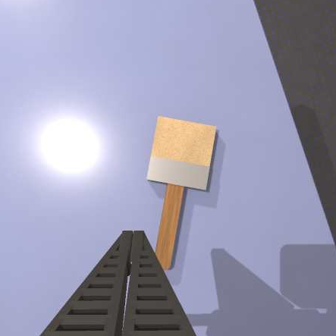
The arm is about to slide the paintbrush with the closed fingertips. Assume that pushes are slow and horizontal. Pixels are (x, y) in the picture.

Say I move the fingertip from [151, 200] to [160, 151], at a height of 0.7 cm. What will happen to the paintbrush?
It slides, and turns clockwise by about 20° (seen from above).
